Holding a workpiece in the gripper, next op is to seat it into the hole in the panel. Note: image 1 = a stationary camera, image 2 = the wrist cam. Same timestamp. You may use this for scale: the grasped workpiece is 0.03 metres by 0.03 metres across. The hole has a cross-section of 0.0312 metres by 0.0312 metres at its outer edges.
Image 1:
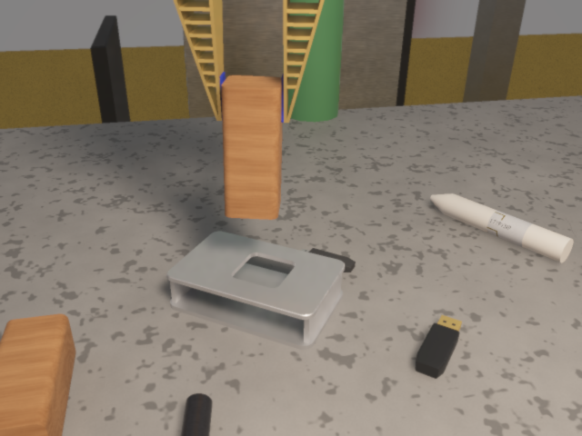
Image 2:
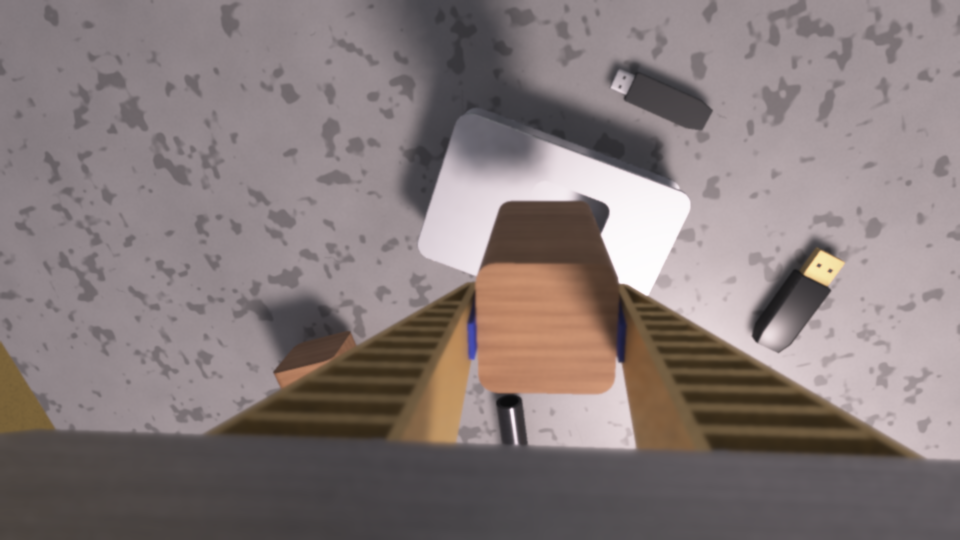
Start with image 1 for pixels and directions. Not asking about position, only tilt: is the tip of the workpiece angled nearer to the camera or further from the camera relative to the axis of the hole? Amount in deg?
nearer, 3°

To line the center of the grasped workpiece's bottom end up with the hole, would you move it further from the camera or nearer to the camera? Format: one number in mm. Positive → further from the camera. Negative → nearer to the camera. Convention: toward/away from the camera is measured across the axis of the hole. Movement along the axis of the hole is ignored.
-6

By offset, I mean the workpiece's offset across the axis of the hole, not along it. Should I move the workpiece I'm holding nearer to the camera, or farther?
I should move it nearer.

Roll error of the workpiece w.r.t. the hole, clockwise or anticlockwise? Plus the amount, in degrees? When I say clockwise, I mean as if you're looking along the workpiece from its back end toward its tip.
anticlockwise, 21°

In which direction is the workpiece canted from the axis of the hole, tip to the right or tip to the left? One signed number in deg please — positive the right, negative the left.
-1
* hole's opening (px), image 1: (264, 269)
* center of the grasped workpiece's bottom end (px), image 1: (253, 207)
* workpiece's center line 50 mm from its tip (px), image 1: (253, 123)
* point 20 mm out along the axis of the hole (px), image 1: (263, 240)
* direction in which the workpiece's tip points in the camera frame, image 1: [-0.03, 0.90, 0.43]
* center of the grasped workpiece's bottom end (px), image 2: (544, 245)
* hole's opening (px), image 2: (560, 228)
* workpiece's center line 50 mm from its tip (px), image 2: (545, 296)
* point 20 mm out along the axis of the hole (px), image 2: (561, 244)
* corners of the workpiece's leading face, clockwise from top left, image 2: (497, 200), (591, 200), (589, 289), (499, 289)
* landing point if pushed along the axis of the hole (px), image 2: (544, 215)
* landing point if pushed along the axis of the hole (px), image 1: (254, 264)

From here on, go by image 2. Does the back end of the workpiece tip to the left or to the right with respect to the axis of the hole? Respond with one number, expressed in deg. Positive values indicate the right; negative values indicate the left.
+1
